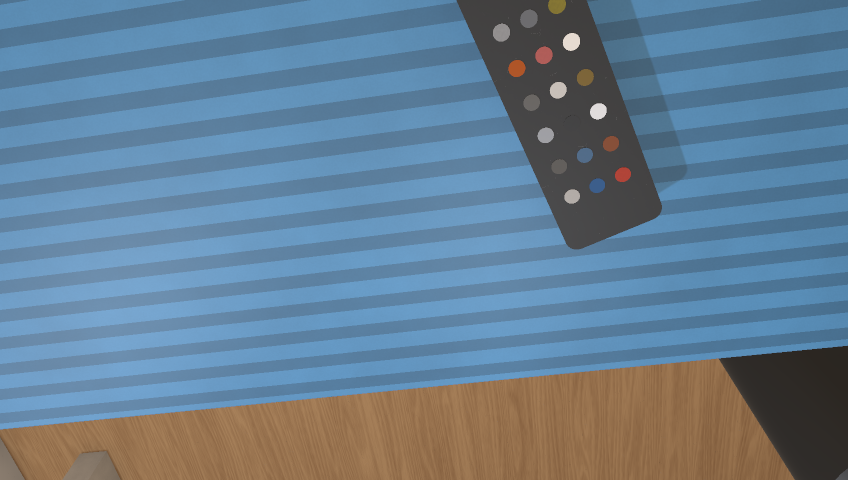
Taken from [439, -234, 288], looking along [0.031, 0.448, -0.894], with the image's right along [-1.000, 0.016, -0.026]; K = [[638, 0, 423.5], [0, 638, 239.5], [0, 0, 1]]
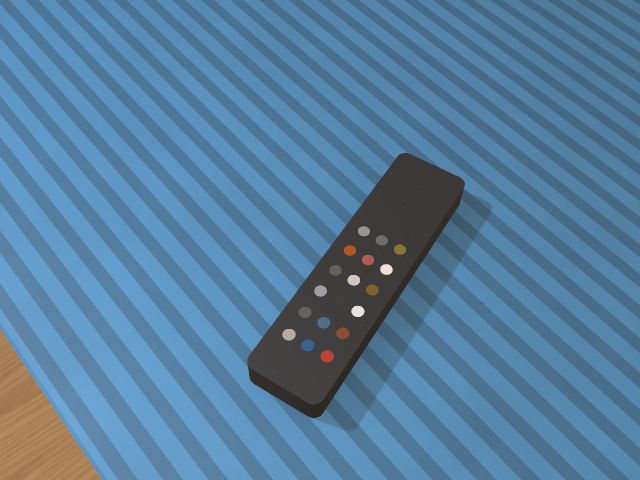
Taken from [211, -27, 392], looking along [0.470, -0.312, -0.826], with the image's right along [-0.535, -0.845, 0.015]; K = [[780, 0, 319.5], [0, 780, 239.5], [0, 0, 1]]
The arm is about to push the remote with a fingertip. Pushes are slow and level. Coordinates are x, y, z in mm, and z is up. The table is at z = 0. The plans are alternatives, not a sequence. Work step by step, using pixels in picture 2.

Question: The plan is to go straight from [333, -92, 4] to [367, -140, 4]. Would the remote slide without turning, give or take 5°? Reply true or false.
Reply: Center of mass: [363, 273]
Path: [289, 445] to [331, 350]
The line of the push goes through the center of mass.
That leaves almost no lever to turn it.
Answer: true

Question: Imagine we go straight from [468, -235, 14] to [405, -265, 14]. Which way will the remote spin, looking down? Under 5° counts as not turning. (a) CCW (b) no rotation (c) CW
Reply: Center of mass: [363, 273]
Path: [371, 150] to [470, 196]
Looking along the push, its line passes 80 mm left of the center of mass.
Pushing on the left turns it clockwise.
Answer: c

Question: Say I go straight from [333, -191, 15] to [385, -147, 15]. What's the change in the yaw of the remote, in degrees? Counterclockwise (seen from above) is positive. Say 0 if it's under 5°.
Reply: Center of mass: [363, 273]
Path: [445, 344] to [324, 310]
Looking along the push, its line passes 33 mm left of the center of mass.
Pushing on the left turns it clockwise.
Answer: -24
